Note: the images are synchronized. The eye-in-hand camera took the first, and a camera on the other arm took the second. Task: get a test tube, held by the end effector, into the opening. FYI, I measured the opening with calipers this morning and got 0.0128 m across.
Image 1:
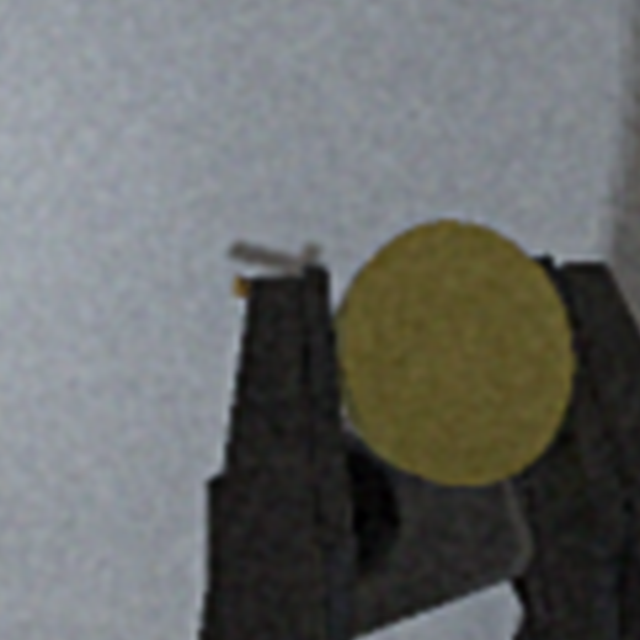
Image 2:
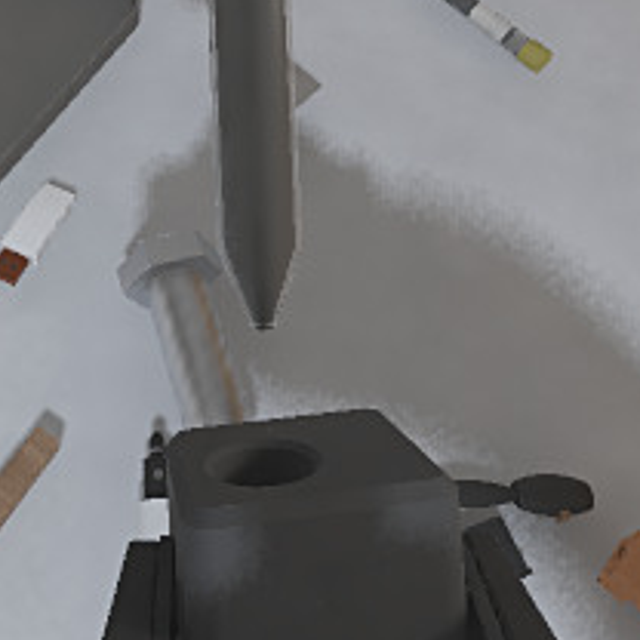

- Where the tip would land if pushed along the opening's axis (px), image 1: (340, 373)
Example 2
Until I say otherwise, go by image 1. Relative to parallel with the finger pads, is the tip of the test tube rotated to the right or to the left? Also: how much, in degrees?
1° left
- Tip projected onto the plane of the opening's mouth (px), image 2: (269, 418)
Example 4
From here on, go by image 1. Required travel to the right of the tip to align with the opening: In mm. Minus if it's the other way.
0.5
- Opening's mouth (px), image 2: (263, 461)
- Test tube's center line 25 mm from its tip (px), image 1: (362, 367)
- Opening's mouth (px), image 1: (348, 512)
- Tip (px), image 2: (263, 327)
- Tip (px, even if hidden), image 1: (345, 371)
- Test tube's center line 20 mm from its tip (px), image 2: (257, 184)
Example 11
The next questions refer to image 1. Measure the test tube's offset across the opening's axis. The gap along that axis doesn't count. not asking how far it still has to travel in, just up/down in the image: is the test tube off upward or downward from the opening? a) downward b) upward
b
